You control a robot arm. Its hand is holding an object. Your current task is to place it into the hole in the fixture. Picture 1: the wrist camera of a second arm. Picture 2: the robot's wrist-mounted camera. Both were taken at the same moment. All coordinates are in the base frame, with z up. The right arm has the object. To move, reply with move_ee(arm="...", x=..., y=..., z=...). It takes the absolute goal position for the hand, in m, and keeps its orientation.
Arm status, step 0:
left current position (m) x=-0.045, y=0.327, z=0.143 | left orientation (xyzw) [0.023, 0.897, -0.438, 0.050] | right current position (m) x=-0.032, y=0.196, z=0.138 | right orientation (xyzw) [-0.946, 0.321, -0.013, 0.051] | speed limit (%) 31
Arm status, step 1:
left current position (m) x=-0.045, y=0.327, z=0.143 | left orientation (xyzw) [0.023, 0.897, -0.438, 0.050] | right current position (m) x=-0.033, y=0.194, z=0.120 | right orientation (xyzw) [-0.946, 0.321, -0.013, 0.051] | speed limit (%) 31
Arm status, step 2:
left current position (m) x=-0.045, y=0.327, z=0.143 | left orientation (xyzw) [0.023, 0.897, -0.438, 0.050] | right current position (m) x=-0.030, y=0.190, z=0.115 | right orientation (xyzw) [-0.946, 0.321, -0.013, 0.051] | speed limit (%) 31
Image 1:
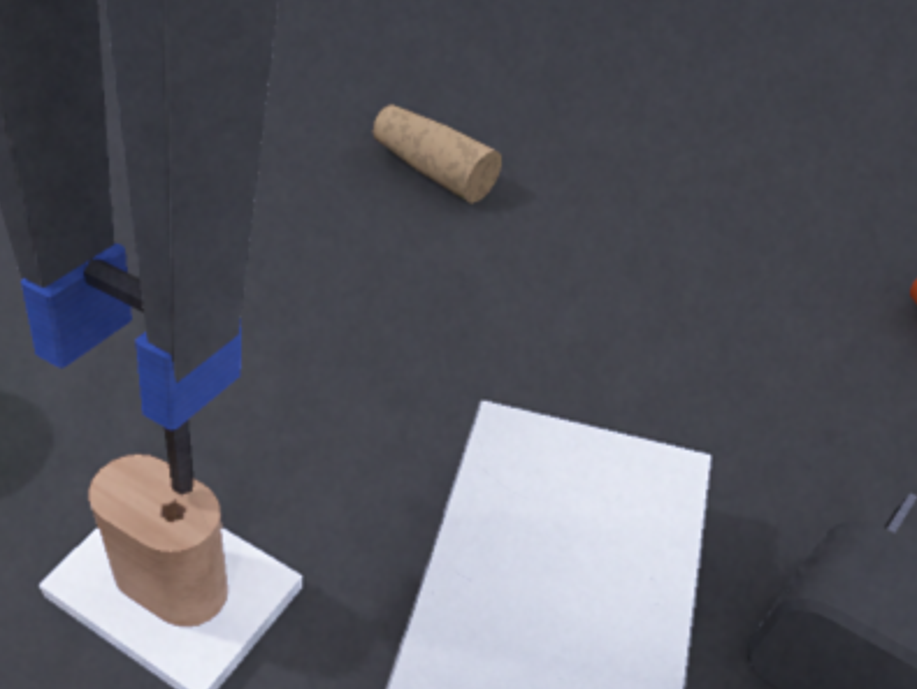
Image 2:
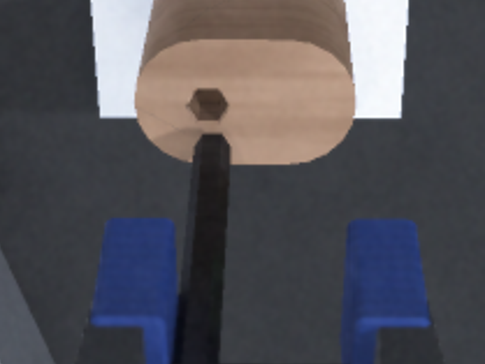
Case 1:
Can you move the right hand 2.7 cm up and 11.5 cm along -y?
move_ee(arm="right", x=-0.030, y=0.075, z=0.142)

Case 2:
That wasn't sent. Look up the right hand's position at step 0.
x=-0.032, y=0.196, z=0.138

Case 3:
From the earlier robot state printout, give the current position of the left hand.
x=-0.045, y=0.327, z=0.143

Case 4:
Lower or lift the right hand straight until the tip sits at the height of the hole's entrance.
move_ee(arm="right", x=-0.030, y=0.190, z=0.112)
